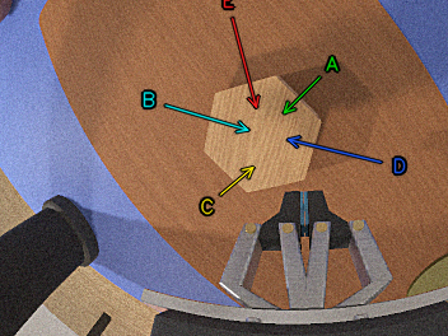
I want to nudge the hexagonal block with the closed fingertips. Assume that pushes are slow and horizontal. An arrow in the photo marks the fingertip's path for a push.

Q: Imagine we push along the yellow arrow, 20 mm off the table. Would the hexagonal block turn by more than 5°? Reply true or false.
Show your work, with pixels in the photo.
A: The push goes from [220, 194] to [253, 167].
In the photo, it goes mostly right.
The center of mass is at [262, 133].
The push's line passes below the center of mass.
Pushing right, below the center of mass, turns it counterclockwise.
Answer: true
